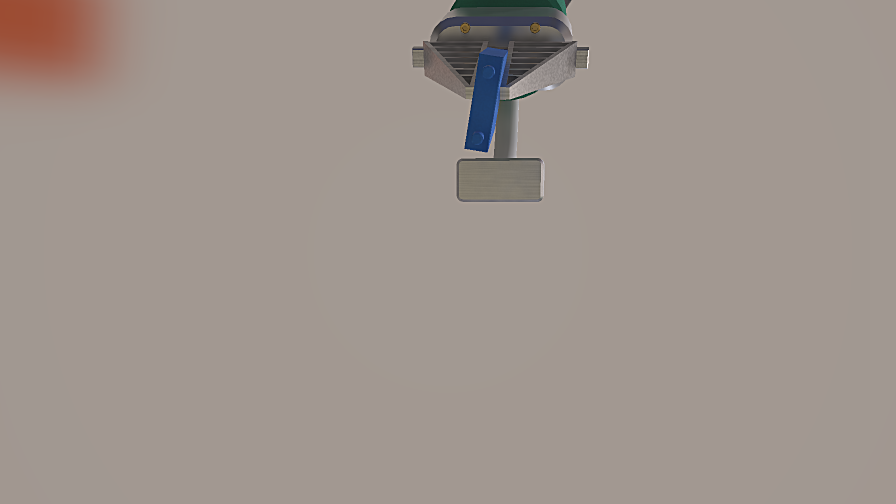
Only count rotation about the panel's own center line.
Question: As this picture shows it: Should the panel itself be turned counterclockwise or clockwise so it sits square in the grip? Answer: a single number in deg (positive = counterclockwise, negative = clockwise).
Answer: 9
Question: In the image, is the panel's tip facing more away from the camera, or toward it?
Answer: toward
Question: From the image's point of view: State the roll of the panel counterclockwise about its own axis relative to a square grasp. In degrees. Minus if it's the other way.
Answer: -9
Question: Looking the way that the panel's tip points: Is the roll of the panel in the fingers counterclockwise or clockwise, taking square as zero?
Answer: counterclockwise
